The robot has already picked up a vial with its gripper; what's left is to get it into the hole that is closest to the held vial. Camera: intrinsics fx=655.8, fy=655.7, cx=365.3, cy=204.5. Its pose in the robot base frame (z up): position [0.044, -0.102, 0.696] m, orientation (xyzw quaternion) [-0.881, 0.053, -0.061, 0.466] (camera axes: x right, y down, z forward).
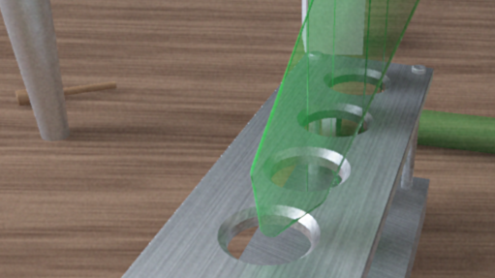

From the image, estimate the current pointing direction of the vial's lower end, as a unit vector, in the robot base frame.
[-0.30, 0.16, -0.94]
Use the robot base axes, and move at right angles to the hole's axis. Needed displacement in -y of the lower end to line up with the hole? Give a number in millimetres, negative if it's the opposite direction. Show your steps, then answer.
Move right ≈ -0.1 mm, along [1.00, -0.01, 0.00]
Move away from the camera ≈ 0.1 mm, along [0.01, 1.00, 0.00]
y: -0.1 × -0.01 + 0.1 × 1.0 = 0.1 mm
So: -0.1
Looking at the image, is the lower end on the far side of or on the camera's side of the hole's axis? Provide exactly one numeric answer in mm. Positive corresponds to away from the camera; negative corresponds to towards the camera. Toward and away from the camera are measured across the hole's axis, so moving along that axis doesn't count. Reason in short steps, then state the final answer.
Lower end at (269, 230), hole at (269, 233)
Gap along the axis ≈ 1.0 mm
Pushed straight in, it lands at (269, 233)
Its miss has a component of 0.2 px towards the camera
Scale that way ≈ 2.31 px/mm
Offset = 0.2 / 2.31 = 0.1 mm
So: -0.1
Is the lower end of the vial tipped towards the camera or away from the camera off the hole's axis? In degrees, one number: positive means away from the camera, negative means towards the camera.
10
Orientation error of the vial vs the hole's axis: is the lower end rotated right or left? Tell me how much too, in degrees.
Left, 17°
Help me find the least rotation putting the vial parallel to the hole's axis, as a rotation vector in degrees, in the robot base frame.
[-9, -17, 0]
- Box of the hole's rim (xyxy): [225, 208, 312, 260]
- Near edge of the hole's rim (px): (270, 260)
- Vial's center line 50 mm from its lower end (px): (336, 69)
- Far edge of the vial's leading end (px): (269, 223)
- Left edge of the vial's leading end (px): (260, 228)
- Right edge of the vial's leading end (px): (278, 232)
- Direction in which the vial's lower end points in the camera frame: [-0.37, 0.70, 0.61]
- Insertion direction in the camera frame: [-0.06, 0.83, 0.56]
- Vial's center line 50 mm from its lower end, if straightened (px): (263, 42)
